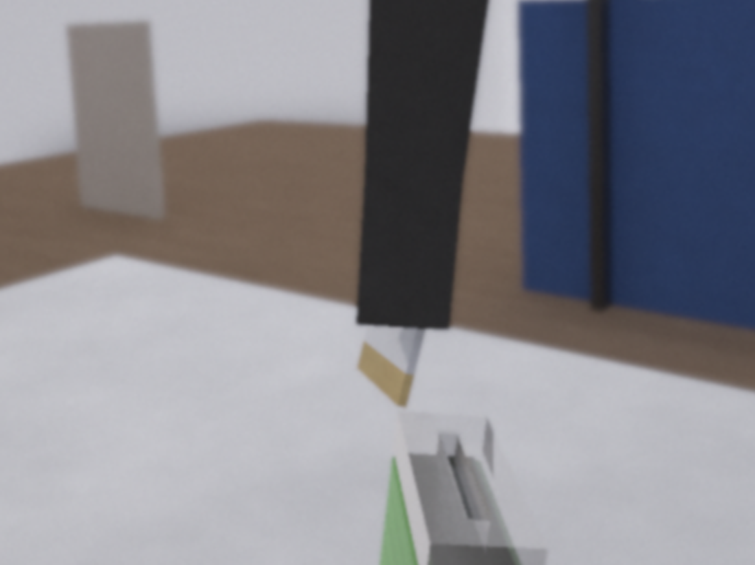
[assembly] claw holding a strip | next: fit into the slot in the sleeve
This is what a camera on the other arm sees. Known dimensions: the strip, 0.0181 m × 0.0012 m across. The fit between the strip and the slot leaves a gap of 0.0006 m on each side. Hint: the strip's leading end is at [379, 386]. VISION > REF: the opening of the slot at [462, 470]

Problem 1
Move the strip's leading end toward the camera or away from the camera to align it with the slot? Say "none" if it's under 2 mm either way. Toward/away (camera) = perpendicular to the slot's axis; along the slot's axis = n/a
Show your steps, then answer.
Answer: Tip at [379, 386], slot at [462, 470]
Gap along the axis ≈ 3.8 mm
Pushed straight in, it lands at [376, 414]
Its miss has a component of 42.1 px away from the camera
Scale that way ≈ 3.84 px/mm
Offset = 42.1 / 3.84 = 11.0 mm
So: Toward
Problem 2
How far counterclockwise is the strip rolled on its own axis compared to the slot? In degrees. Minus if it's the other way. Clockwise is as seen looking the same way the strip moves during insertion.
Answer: 10
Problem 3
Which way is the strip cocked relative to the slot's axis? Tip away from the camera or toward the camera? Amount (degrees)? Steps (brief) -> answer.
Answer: If it were straight, the strip would be seen about 66° from end-on
It's seen about 79° from end-on
Its tail end leans 79 - 66 = 13° away from the camera, so its tip points toward the camera
So: Toward, 13°
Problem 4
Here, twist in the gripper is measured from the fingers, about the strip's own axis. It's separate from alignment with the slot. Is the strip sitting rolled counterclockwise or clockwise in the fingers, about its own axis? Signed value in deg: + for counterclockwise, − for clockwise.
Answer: 14
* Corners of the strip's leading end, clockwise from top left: [356, 368], [364, 369], [406, 408], [397, 406]
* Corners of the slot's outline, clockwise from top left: [439, 430], [457, 431], [490, 518], [468, 517]
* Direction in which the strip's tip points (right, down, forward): [-0.25, 0.96, -0.09]
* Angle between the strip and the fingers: 20°
